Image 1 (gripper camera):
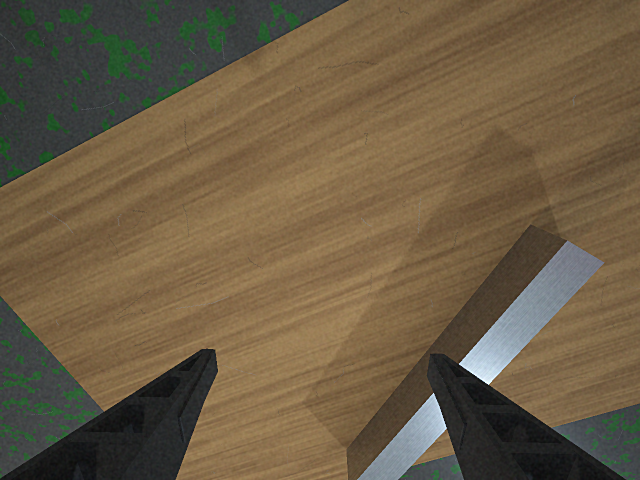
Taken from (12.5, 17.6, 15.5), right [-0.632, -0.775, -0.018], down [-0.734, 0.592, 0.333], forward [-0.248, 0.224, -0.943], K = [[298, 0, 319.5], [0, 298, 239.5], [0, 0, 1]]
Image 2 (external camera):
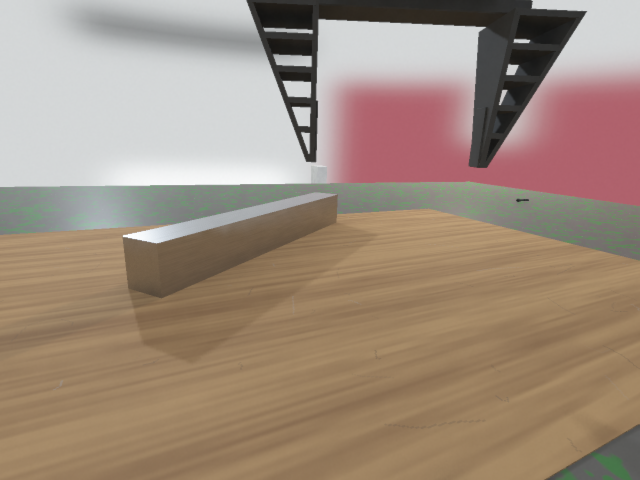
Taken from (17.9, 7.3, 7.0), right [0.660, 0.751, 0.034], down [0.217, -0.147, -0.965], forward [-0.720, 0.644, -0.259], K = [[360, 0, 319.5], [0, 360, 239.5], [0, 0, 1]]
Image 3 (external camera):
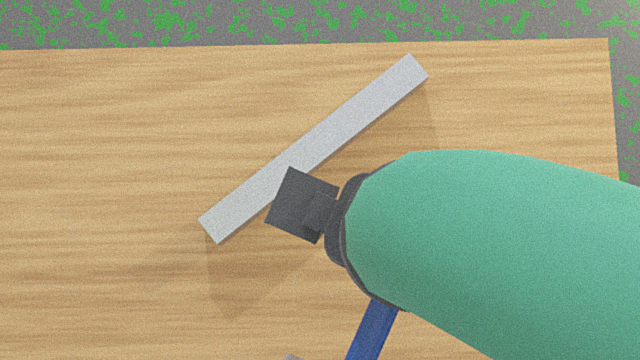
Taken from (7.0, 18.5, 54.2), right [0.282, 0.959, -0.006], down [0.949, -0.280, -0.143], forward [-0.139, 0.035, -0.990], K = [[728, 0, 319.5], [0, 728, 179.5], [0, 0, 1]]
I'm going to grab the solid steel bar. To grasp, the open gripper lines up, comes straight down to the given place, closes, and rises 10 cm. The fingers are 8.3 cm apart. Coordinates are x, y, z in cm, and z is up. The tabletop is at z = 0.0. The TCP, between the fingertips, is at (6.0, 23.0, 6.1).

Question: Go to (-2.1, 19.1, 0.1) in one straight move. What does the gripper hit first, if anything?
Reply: The solid steel bar
